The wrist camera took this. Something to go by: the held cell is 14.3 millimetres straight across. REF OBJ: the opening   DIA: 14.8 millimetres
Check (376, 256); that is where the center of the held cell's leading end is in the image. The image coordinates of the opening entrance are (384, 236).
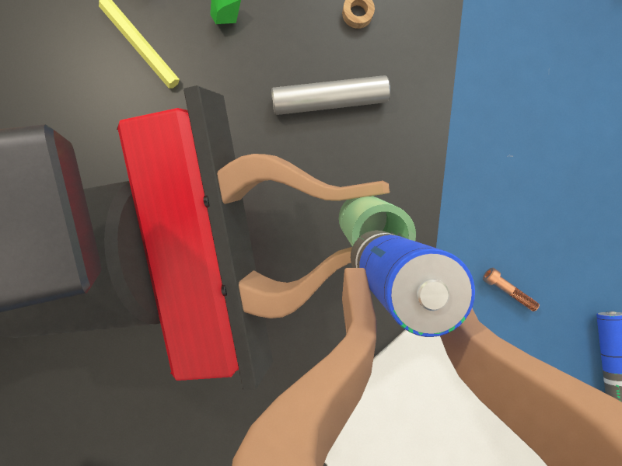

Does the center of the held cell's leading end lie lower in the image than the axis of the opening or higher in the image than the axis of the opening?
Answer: Lower
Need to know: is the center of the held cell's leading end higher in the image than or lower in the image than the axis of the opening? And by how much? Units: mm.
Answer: 3.7 mm lower
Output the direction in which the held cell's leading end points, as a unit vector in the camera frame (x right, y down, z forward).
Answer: [-0.03, -0.07, 1.00]
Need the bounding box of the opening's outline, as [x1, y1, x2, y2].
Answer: [359, 211, 408, 260]
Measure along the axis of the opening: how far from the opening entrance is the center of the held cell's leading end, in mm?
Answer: Unclear from nearly end-on: roughly 3 to 17 mm. A look from the side would settle it.
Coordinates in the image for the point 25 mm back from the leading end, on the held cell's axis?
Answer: (396, 270)
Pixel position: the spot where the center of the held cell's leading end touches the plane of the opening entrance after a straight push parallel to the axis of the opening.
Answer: (369, 248)
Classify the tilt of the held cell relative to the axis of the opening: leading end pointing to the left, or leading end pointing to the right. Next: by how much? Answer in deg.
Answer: 0°
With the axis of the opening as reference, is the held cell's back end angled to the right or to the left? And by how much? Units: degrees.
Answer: 0°
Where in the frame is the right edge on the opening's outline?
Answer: (408, 236)
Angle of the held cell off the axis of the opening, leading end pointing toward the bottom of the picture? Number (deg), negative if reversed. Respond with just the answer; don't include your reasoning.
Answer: 5
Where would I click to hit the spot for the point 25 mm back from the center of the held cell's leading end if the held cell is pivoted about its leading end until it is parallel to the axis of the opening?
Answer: (396, 280)
